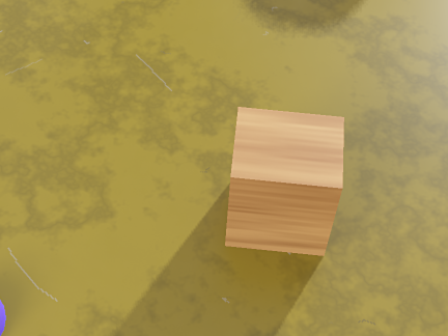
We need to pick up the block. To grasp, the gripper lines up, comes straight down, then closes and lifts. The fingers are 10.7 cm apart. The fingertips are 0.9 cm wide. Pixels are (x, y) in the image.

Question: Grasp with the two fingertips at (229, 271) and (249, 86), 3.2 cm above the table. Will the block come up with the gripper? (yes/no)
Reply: yes
